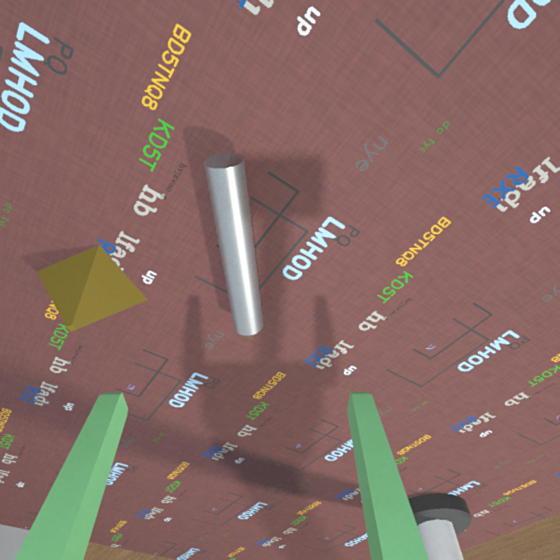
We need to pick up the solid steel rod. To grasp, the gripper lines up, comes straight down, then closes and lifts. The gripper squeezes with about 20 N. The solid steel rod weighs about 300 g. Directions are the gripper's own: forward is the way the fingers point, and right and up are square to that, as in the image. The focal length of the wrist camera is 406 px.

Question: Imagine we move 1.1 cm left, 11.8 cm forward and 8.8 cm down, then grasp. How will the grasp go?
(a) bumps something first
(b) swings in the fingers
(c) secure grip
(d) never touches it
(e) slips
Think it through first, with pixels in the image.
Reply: Open fingertips: (185, 328) and (290, 328)
Their height above the table: 1.7 cm
Way in: clear.
The fingers overlap it by 0.4 cm from their tips.
They meet a corner or a slope.
That's too steep for friction to hold.
Answer: e

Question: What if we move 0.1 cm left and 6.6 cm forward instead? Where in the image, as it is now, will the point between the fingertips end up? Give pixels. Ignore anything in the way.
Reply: (244, 273)

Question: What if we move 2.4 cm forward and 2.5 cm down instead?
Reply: (244, 387)

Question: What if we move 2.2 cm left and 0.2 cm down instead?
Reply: (168, 403)

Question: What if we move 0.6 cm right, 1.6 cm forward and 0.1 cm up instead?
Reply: (258, 358)
